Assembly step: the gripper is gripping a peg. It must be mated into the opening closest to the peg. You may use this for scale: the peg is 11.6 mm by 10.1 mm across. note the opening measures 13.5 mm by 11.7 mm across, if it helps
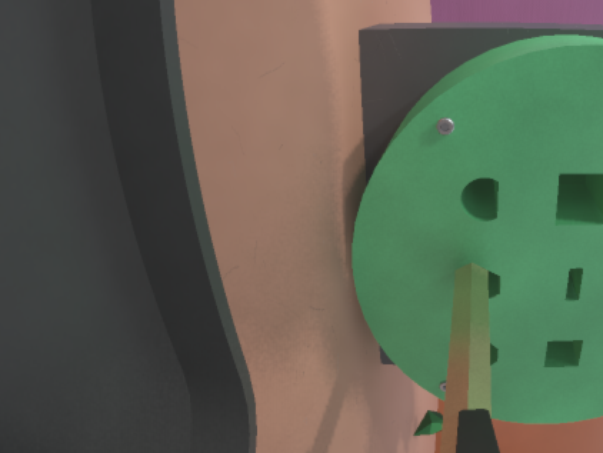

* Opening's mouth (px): [481, 285]
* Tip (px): [471, 278]
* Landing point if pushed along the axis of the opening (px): [471, 275]
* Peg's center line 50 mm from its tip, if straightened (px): [468, 391]
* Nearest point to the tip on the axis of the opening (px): [481, 288]

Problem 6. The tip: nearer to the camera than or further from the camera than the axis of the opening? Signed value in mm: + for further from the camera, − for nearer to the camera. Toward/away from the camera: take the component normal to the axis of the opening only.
-4

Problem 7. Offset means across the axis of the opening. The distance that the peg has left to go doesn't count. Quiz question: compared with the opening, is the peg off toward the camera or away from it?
Toward it

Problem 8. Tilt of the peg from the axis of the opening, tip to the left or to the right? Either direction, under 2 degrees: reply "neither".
neither

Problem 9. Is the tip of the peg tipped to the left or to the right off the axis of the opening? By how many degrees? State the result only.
0 degrees
